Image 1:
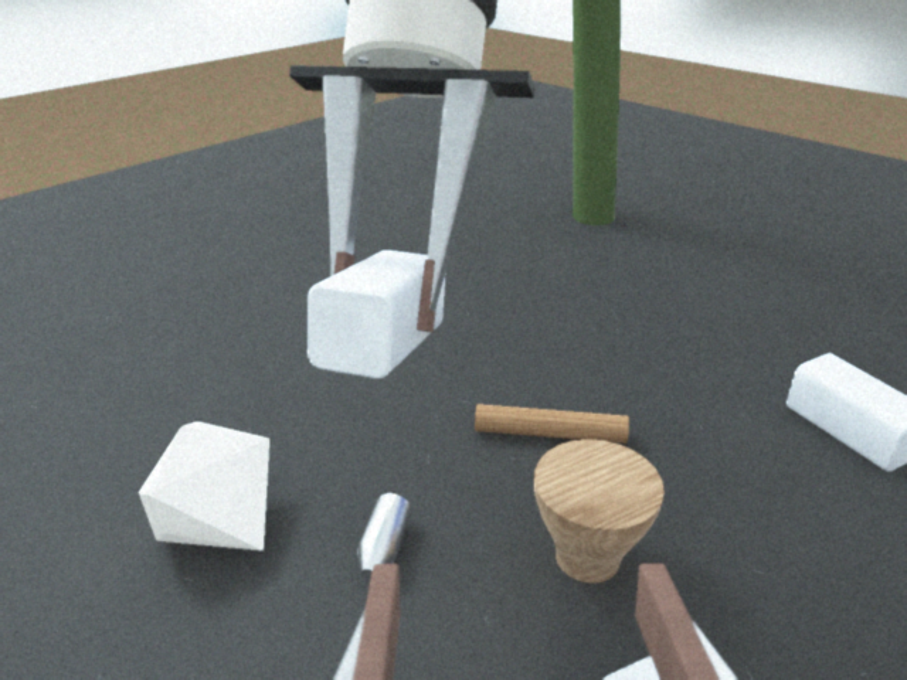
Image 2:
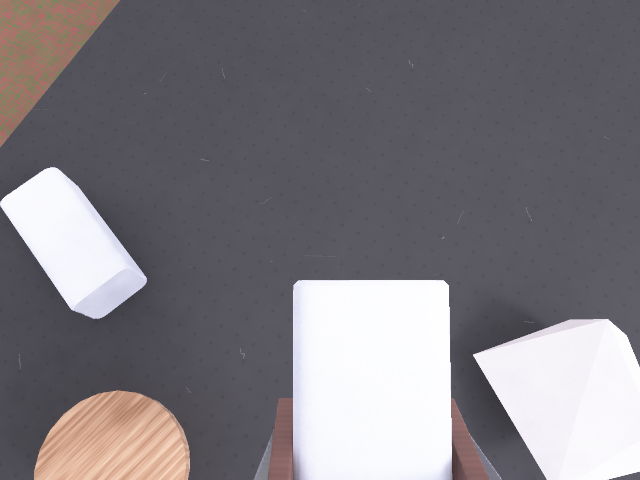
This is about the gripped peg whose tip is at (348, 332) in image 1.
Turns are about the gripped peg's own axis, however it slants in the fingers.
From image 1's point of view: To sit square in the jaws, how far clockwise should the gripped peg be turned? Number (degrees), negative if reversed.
-2
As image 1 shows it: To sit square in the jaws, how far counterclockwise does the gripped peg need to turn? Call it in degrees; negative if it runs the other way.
+2
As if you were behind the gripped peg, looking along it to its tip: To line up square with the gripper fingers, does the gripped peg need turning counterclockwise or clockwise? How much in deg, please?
clockwise, 2 degrees
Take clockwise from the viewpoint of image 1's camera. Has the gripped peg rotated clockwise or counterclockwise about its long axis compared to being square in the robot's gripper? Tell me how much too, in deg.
clockwise, 2 degrees
